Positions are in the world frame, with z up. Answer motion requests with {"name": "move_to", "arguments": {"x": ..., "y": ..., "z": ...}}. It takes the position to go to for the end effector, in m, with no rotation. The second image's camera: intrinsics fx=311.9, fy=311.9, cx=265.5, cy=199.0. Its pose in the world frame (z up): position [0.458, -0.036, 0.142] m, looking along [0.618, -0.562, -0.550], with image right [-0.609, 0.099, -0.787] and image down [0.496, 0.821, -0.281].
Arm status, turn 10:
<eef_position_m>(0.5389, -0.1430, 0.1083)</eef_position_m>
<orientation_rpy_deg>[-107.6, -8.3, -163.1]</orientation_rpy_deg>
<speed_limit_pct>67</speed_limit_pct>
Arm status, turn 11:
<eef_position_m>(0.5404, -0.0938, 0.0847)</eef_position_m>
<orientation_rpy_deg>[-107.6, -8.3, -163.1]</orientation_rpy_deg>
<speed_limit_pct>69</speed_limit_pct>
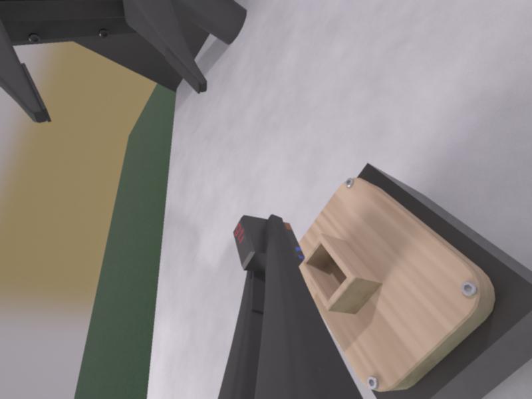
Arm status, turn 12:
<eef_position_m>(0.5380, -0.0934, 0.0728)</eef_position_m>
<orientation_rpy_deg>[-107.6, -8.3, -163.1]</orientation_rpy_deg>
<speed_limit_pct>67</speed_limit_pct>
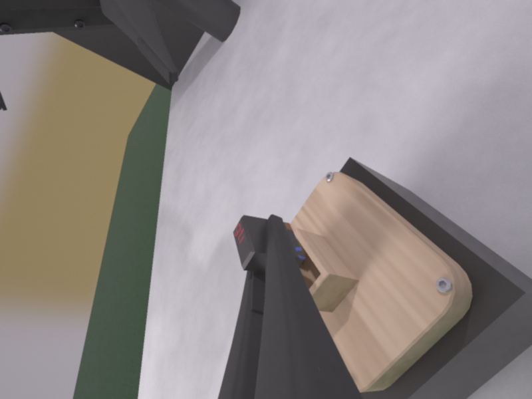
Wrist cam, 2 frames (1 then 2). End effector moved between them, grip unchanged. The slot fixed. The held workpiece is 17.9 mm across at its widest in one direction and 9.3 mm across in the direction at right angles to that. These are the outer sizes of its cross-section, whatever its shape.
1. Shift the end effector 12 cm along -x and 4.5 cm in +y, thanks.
{"name": "move_to", "arguments": {"x": 0.4180, "y": -0.0484, "z": 0.0728}}
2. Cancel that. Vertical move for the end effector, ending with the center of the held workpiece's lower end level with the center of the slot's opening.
{"name": "move_to", "arguments": {"x": 0.5380, "y": -0.0934, "z": 0.0651}}
